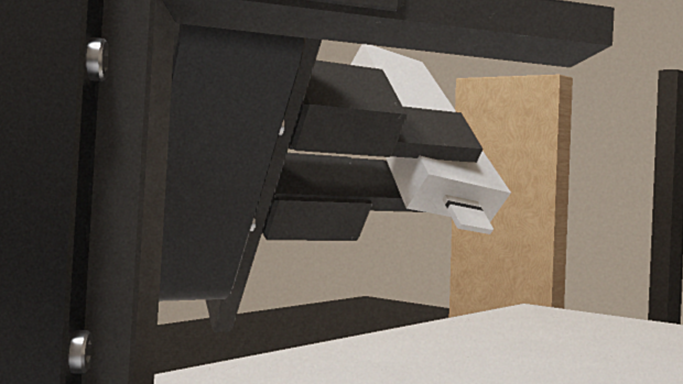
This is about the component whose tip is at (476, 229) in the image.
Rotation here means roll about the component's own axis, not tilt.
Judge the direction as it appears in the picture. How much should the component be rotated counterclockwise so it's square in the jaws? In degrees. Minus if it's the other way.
10

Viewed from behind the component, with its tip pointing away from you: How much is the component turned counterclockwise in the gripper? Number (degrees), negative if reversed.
10

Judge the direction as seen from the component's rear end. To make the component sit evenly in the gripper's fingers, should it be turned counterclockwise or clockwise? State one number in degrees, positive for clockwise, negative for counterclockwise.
10

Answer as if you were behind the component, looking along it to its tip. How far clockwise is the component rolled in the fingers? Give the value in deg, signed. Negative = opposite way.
-10
